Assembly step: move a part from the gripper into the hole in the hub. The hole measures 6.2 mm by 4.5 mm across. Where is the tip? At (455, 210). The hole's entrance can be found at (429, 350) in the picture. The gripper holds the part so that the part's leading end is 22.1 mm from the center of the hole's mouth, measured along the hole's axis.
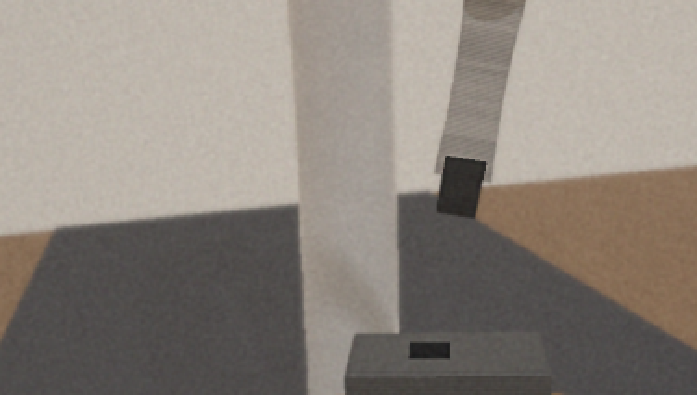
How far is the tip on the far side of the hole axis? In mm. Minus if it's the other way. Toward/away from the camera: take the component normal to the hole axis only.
0.1

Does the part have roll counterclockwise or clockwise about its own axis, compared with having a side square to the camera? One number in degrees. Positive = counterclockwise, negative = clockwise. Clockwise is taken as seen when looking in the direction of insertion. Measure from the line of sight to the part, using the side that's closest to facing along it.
4

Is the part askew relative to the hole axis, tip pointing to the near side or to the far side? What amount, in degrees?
5° to the far side

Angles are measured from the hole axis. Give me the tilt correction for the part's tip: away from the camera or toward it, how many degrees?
Toward the camera, 5°

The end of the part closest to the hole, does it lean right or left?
It leans left.

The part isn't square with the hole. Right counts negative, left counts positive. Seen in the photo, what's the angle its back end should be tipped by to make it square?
10°
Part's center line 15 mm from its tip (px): (473, 110)
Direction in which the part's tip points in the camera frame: [-0.15, 0.94, 0.31]
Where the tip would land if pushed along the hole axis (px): (456, 349)
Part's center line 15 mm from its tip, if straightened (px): (455, 107)
